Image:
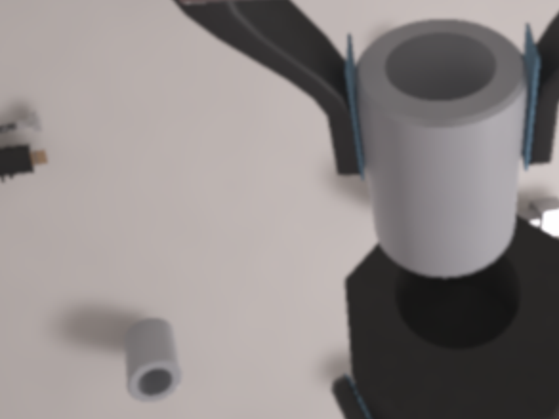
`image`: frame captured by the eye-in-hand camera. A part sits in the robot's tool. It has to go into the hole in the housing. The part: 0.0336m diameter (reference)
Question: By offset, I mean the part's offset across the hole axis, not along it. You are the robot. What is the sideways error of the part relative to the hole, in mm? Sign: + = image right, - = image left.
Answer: -3 mm
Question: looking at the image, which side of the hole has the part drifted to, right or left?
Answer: left
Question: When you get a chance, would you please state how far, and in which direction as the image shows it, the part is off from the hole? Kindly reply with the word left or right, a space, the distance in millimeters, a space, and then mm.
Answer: left 3 mm
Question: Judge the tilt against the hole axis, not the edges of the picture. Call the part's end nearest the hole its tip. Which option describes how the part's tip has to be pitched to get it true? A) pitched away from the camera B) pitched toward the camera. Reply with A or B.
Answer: A
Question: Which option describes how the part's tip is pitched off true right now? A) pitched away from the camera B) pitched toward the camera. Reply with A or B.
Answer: B
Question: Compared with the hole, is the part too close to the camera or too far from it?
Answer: Too far
